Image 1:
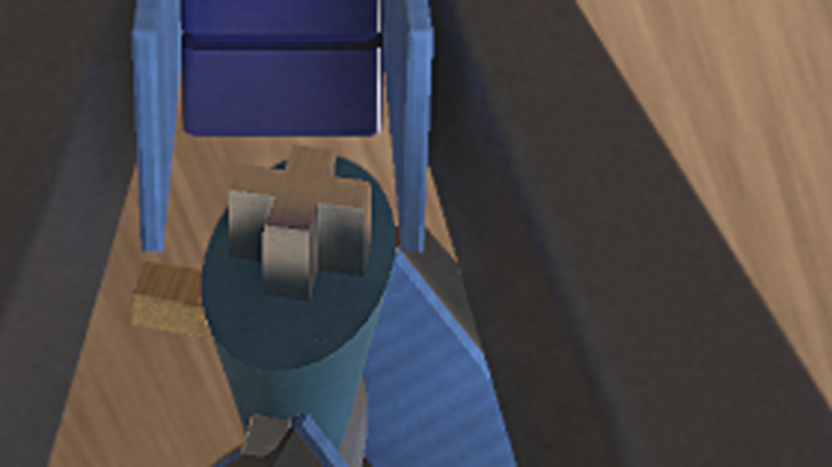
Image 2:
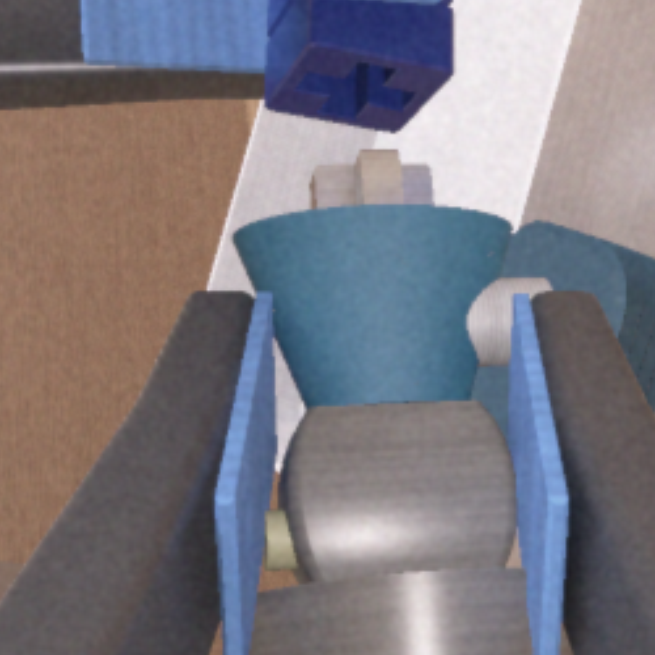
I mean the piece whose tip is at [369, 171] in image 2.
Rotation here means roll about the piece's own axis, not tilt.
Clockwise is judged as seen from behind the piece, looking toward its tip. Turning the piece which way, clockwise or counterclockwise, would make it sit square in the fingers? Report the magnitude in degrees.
10° counterclockwise
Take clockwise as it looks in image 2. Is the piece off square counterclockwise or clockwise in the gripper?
clockwise
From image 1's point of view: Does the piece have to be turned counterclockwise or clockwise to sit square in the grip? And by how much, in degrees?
10° clockwise
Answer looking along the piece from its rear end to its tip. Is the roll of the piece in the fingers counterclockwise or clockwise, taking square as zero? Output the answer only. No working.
clockwise
